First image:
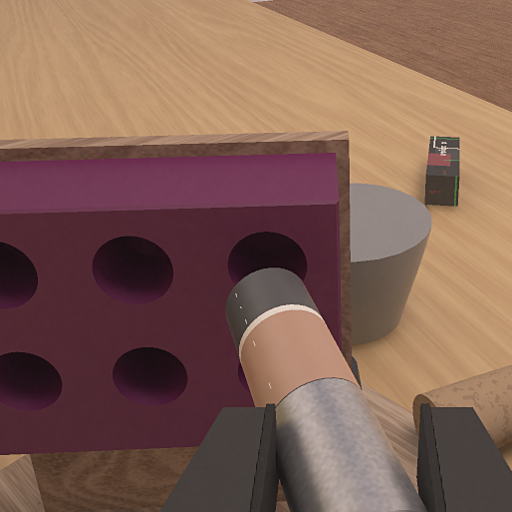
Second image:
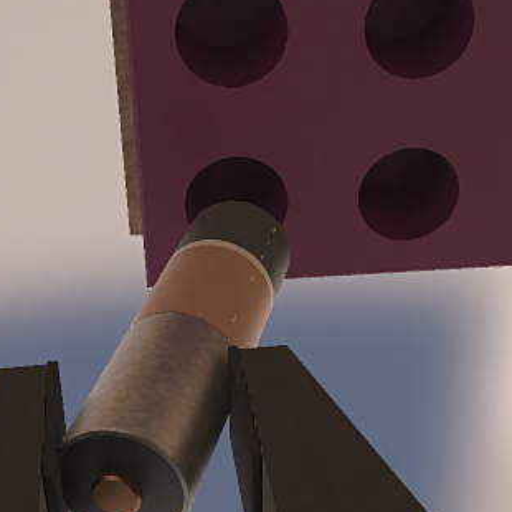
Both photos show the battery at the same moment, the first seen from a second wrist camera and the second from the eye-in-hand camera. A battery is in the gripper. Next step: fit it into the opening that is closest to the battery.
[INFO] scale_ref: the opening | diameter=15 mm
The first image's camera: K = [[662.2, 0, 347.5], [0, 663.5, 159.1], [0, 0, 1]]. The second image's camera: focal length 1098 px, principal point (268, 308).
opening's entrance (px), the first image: (267, 266)
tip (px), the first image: (266, 302)
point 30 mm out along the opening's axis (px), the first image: (254, 376)
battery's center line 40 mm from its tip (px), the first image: (347, 489)
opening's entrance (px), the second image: (236, 204)
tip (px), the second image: (239, 247)
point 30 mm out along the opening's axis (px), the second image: (255, 315)
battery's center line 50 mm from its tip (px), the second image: (119, 489)
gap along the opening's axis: 12.2 mm
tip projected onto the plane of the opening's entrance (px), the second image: (232, 207)
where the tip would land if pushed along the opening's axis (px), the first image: (270, 264)
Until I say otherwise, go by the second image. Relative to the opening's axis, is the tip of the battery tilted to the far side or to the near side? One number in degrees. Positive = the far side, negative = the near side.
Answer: 2.7
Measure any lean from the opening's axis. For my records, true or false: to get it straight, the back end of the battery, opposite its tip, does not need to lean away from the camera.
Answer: False
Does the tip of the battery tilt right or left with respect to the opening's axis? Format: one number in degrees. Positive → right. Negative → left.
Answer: 17.6
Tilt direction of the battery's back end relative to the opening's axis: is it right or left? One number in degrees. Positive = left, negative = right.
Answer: 17.6
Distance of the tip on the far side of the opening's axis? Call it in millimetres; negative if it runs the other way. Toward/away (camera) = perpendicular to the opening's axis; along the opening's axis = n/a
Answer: 0.3
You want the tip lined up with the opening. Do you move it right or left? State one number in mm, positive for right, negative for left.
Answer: 0.7
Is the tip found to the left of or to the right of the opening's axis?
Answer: left
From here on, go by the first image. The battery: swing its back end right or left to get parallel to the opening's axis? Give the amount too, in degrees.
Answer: left, 17.7°
